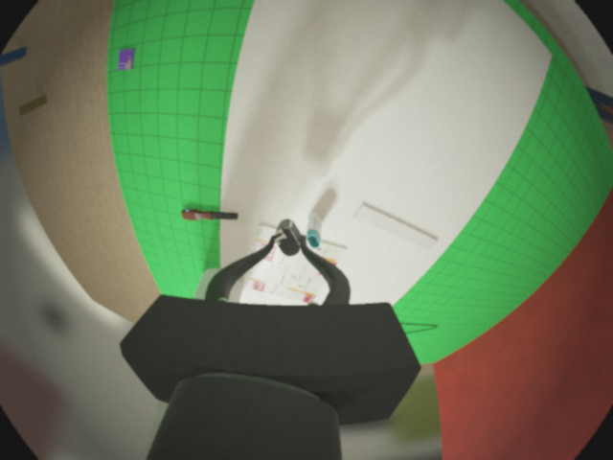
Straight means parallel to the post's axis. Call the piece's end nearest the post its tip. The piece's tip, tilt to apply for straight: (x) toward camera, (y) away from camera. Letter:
x

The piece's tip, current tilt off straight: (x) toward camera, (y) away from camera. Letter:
y

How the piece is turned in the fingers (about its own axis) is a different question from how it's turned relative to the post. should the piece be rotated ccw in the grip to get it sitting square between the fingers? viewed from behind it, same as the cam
no

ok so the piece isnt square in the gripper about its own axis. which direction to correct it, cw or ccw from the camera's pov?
cw

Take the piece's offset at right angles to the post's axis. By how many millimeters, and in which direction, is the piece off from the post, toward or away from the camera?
17 mm toward the camera

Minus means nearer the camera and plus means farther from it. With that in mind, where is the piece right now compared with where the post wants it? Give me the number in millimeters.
-17 mm

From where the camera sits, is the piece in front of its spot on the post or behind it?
in front

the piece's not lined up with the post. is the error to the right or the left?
to the left

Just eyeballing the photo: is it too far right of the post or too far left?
It's too far left.

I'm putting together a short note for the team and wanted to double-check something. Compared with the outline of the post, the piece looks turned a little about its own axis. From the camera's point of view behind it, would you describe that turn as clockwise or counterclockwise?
Counterclockwise
